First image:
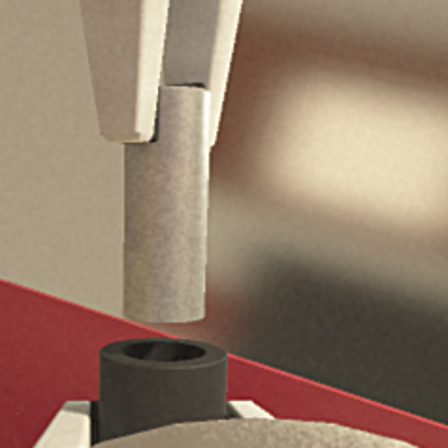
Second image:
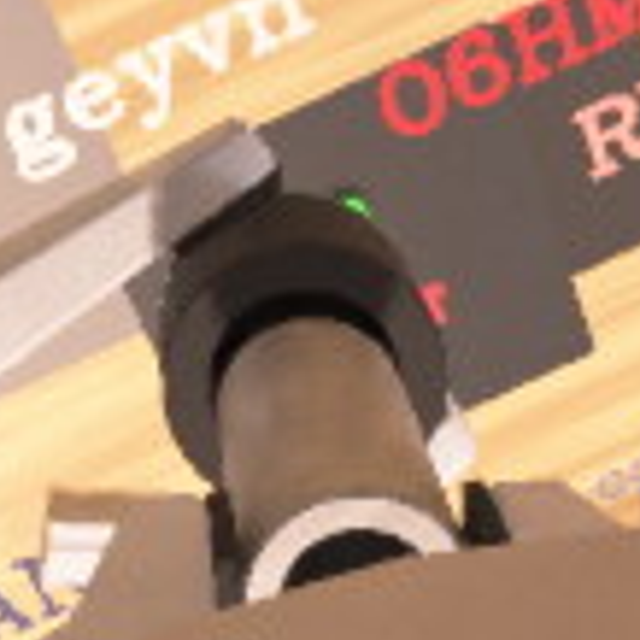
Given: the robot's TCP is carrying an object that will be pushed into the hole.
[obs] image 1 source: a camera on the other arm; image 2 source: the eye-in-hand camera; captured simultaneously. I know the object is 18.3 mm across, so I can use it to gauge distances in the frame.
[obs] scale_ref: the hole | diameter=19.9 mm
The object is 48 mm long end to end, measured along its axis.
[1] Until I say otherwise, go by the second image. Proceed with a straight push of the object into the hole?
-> Yes. It's lined up and straight, so guide it straight in.
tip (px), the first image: (163, 315)
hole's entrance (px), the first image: (162, 350)
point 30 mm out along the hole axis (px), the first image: (165, 219)
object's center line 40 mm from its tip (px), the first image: (167, 132)
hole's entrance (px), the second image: (304, 383)
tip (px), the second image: (310, 408)
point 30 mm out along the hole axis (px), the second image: (329, 484)
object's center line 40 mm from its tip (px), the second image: (349, 563)
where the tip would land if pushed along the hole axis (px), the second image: (304, 383)
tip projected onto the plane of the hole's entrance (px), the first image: (162, 350)
